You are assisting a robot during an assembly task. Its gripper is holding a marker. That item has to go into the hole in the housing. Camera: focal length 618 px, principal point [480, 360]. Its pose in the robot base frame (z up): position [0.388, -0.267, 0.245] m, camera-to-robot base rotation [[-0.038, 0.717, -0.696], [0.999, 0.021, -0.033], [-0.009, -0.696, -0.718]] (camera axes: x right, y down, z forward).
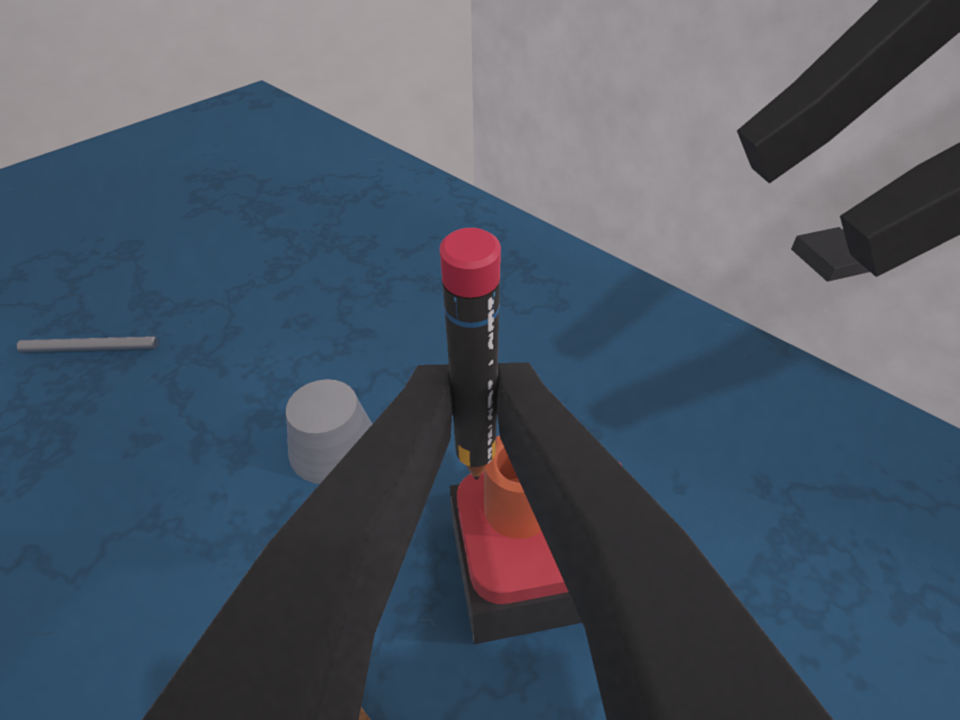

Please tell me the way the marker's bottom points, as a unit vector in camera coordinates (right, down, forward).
[0.01, 0.63, 0.78]

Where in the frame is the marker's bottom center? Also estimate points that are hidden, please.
[476, 478]

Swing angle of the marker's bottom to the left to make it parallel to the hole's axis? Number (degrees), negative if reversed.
0

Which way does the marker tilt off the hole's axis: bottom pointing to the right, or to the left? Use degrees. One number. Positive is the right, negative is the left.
0

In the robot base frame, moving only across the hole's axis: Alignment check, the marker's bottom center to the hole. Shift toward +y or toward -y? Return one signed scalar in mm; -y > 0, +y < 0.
-14.7

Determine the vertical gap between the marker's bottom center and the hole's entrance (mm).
4.8

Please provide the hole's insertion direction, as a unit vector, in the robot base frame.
[0.00, 0.00, -1.00]

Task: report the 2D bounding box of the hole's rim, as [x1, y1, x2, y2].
[496, 440, 545, 481]

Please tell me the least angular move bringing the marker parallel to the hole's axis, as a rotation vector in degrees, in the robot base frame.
[0, -5, 0]

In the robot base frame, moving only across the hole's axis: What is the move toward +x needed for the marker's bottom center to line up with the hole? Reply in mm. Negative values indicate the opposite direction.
-10.8

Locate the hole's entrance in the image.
[521, 460]

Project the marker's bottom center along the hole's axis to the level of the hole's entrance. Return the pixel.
[476, 486]

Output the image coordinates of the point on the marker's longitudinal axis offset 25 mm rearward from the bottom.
[475, 437]

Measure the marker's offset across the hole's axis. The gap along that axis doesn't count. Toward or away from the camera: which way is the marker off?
Toward the camera

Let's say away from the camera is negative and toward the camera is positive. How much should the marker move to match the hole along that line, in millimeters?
-10.9 mm

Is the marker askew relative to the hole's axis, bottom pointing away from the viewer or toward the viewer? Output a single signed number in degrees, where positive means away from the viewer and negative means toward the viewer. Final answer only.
5

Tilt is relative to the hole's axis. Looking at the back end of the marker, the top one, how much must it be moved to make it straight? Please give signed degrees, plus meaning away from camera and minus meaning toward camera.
+5°
